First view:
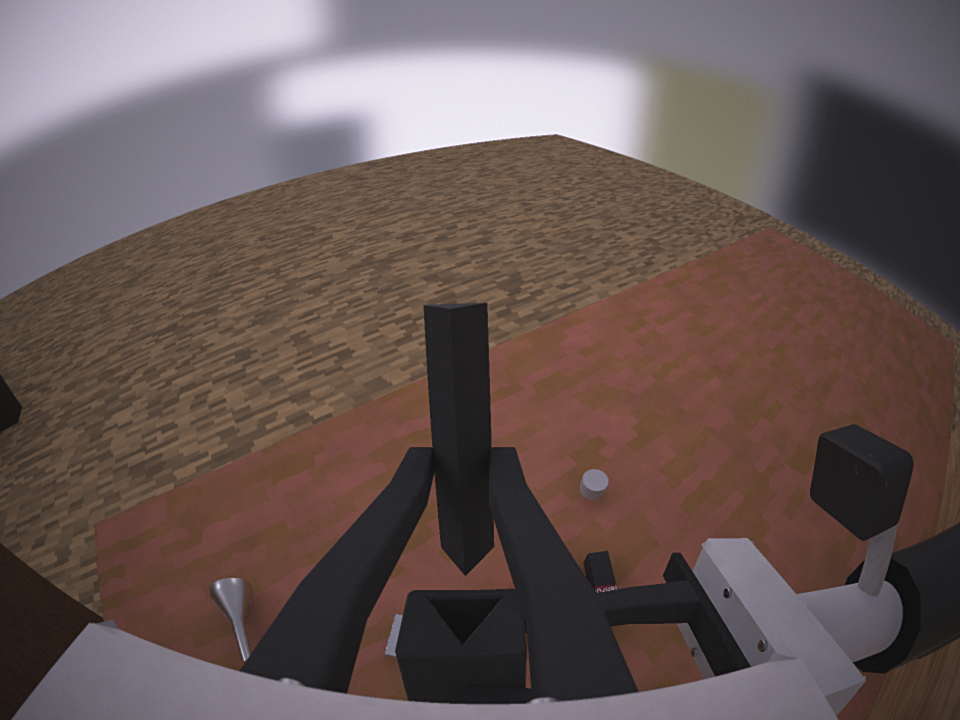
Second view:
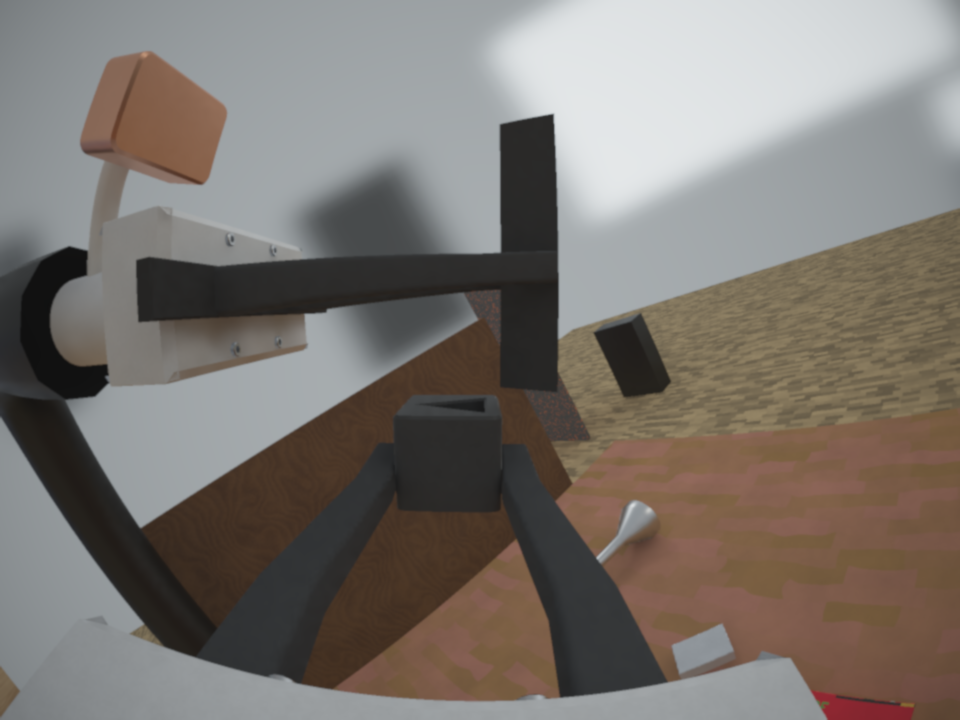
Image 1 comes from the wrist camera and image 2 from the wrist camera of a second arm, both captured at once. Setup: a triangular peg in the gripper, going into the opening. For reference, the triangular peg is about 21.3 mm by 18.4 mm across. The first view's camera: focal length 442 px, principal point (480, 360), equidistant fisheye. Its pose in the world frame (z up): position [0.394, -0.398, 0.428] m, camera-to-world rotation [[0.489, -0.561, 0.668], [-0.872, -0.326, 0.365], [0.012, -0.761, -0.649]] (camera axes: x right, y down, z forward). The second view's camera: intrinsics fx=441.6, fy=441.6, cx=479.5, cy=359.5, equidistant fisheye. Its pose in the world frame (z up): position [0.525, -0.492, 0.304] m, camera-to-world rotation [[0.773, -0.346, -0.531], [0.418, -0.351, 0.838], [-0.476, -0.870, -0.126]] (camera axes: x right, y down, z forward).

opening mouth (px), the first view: (464, 611)
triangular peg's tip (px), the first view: (466, 556)
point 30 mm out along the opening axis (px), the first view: (458, 544)
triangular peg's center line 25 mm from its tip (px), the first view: (463, 502)
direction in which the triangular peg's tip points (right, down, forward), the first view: [0.03, 0.98, 0.21]
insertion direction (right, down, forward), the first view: [0.04, 0.98, 0.21]
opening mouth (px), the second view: (462, 404)
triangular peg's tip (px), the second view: (535, 387)
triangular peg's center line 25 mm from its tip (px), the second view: (536, 315)
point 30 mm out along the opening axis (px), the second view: (462, 318)
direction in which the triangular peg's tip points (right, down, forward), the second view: [0.00, 1.00, 0.09]
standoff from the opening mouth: 6.1 mm
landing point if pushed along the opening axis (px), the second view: (534, 404)
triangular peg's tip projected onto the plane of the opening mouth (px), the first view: (467, 568)
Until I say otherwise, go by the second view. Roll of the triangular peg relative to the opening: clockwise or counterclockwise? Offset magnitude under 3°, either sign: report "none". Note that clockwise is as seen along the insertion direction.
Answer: none
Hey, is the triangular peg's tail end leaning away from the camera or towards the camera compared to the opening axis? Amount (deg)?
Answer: 0.4° towards
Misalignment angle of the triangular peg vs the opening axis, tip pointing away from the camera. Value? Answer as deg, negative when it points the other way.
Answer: +0.4
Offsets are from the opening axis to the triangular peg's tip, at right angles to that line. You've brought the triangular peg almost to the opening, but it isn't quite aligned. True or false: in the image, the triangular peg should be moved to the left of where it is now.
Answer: True
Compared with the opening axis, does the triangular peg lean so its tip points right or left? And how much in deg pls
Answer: 0.1° left
